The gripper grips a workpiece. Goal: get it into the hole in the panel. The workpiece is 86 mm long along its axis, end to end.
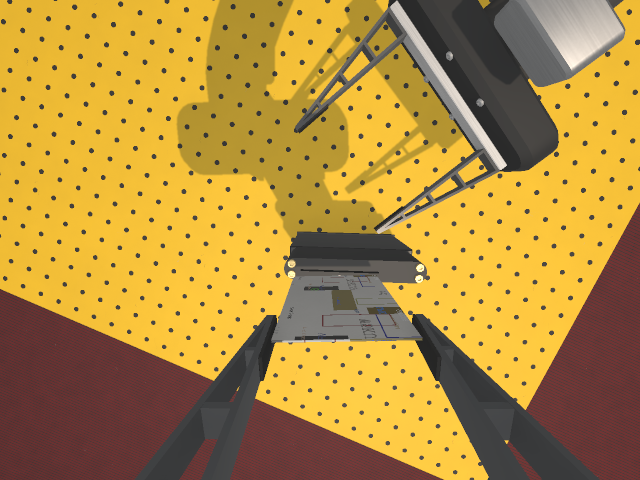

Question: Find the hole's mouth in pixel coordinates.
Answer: [339, 271]

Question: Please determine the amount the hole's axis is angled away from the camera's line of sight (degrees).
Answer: 16.8

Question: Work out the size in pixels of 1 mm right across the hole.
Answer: 1.4

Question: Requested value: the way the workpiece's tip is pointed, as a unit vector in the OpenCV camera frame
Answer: [0.00, -0.14, 0.99]

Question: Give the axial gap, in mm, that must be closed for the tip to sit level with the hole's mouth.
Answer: 11 mm

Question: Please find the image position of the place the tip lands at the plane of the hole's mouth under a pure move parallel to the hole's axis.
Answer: [334, 271]

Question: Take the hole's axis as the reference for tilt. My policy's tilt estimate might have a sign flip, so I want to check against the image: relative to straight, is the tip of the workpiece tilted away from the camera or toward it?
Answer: The tip is tilted away from the camera.

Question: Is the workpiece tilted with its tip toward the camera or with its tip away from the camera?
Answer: It's tilted 2.1° with its tip away from the camera.

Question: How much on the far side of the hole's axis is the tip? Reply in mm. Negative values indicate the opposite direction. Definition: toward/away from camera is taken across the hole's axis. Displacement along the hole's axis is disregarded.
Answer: -1

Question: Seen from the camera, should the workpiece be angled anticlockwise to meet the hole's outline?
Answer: No

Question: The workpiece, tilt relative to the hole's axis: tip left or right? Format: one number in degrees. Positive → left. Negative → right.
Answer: 1.4
